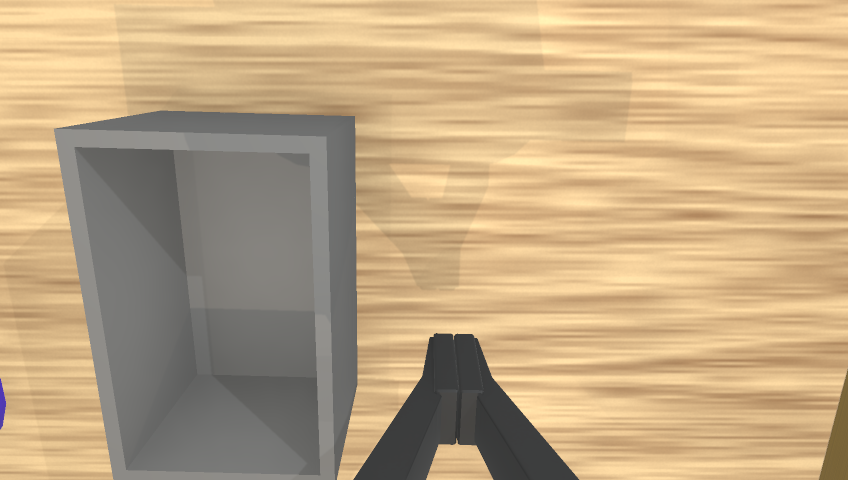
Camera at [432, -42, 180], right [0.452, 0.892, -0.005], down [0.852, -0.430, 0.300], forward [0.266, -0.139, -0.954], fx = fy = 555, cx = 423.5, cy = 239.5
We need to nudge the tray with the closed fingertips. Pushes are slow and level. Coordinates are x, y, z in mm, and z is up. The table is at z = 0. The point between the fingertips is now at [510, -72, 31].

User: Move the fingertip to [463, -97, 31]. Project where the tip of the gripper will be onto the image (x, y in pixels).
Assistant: [301, 261]

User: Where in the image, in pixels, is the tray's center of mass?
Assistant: [247, 281]

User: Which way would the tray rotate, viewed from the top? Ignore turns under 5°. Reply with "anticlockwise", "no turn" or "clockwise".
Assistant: anticlockwise

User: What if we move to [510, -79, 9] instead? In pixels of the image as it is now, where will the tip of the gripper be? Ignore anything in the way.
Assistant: [432, 332]

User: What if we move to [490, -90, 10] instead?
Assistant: [376, 298]
